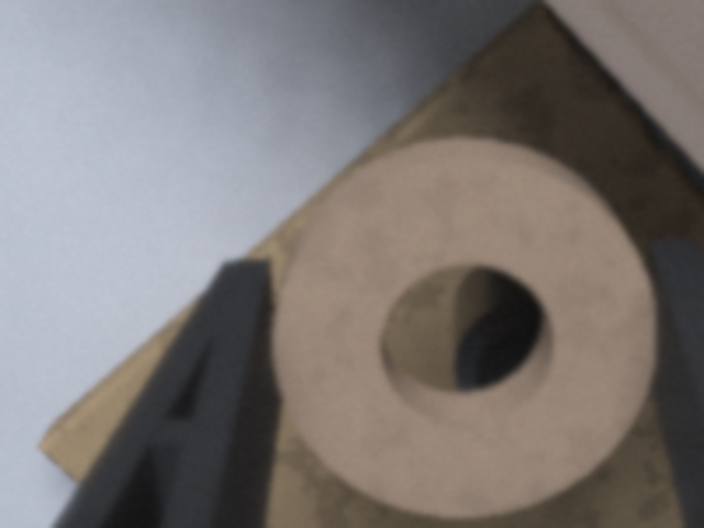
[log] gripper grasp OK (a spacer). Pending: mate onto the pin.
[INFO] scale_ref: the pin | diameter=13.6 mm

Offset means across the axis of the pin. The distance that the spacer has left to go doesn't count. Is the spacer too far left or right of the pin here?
left
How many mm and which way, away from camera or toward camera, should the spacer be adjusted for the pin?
11 mm away from the camera.
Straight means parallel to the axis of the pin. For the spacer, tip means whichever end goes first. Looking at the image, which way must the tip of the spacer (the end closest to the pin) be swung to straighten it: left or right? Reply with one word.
right
